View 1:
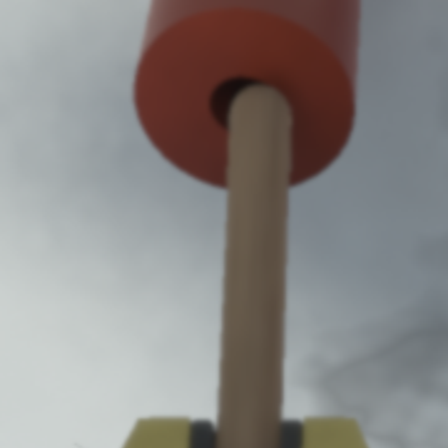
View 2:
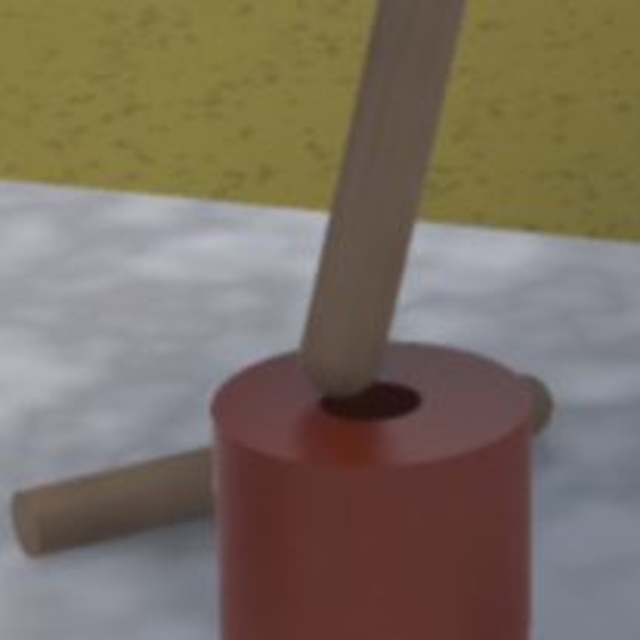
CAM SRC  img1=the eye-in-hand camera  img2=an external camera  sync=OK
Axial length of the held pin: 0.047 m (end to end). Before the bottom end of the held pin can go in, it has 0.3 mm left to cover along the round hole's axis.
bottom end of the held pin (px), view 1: (261, 92)
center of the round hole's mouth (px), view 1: (244, 106)
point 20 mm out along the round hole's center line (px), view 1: (225, 259)
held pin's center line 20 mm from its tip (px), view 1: (254, 291)
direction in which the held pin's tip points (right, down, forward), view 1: [0.00, -0.94, 0.34]
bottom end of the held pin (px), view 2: (332, 394)
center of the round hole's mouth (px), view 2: (370, 401)
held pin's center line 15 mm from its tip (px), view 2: (385, 159)
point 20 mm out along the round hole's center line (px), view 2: (365, 91)
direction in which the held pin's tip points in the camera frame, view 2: [-0.20, 0.92, 0.34]
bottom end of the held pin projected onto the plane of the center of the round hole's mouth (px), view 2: (332, 399)
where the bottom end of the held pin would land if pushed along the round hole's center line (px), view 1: (261, 90)
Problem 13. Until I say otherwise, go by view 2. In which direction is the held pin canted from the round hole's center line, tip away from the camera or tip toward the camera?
toward
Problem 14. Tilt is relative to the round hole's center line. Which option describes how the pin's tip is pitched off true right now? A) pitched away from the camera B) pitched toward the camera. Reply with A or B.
B
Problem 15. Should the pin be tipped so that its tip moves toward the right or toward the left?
Its tip should move toward the right.
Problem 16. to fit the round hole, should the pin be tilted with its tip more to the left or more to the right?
right
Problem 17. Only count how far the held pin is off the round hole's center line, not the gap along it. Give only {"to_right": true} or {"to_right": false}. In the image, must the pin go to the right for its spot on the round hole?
{"to_right": true}
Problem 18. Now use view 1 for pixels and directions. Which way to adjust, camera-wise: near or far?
Far.
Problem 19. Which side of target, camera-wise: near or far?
Near.
